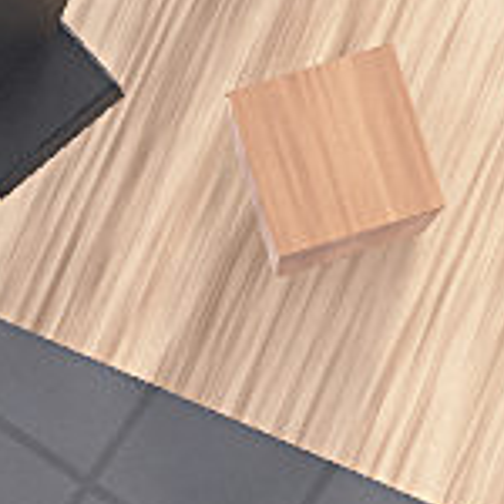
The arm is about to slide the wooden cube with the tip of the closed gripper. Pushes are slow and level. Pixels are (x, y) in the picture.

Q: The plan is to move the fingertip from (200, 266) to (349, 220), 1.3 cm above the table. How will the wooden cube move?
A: It slides, and turns counterclockwise by about 35° (seen from above).
